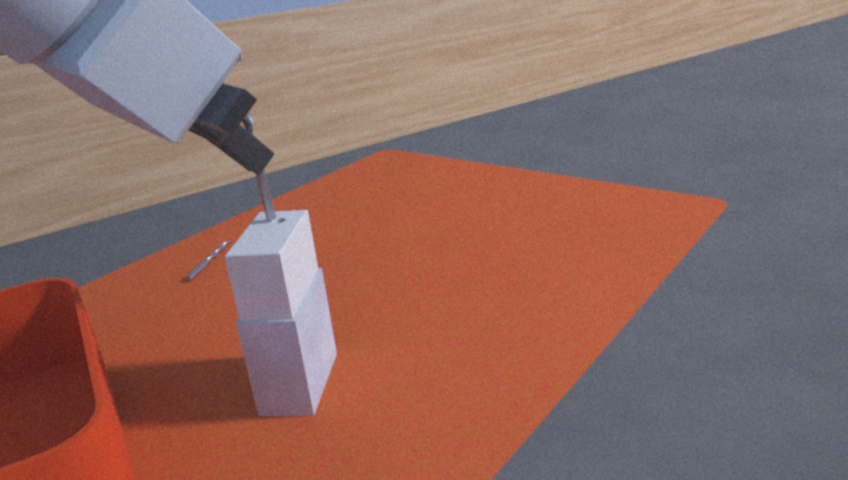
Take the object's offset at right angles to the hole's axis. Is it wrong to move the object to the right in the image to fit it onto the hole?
No
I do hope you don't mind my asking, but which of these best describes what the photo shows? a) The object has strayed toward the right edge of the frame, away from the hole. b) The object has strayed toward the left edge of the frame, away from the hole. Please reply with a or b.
b
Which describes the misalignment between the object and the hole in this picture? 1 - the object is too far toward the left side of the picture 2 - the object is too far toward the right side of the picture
1
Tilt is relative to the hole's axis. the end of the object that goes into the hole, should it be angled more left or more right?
left
